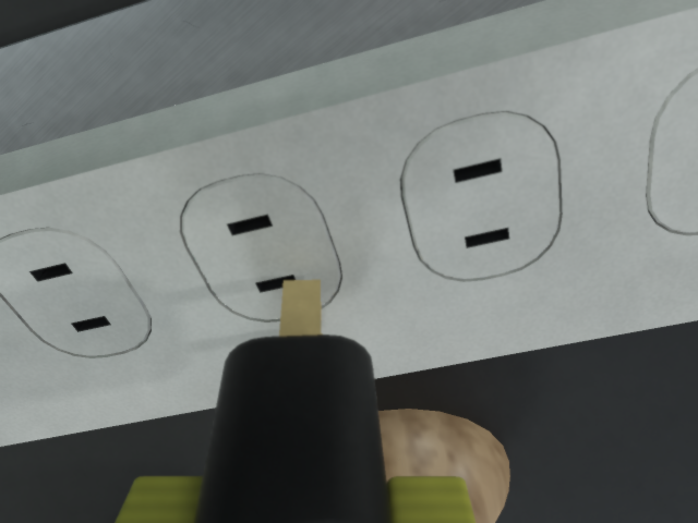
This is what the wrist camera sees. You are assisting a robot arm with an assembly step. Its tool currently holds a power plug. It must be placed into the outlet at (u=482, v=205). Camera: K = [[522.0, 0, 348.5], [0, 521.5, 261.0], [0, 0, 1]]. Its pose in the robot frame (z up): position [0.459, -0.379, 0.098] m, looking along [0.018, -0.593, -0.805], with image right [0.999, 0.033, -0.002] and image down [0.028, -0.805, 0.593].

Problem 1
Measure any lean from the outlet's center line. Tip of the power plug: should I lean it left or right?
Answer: Right.
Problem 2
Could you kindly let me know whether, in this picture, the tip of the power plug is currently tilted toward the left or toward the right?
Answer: The tip is tilted toward the left.
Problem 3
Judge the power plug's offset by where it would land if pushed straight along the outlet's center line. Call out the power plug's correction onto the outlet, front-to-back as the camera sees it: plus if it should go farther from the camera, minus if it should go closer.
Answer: -17 mm
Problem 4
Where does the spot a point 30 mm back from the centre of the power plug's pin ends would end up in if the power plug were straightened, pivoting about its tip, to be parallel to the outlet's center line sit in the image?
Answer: (288, 460)
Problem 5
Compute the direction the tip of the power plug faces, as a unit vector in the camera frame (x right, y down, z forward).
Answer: [-0.05, -0.59, 0.81]
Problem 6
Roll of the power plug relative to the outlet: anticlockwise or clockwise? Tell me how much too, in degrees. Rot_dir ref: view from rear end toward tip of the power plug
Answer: clockwise, 15°
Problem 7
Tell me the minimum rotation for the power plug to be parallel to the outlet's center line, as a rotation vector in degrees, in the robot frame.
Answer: [0, -3, 0]
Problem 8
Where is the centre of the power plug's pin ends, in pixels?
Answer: (304, 309)
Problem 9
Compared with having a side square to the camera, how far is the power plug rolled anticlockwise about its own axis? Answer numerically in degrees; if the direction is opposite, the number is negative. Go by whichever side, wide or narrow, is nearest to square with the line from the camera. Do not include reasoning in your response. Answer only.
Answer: 4
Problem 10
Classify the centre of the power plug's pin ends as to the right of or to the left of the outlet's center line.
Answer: left
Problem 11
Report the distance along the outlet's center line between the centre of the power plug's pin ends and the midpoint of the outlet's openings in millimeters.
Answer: 2 mm
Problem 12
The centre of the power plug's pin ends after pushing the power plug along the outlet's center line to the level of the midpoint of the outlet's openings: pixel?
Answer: (304, 303)
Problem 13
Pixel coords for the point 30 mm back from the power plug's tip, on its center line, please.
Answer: (300, 459)
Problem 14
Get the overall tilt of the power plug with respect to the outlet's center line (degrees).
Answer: 3°
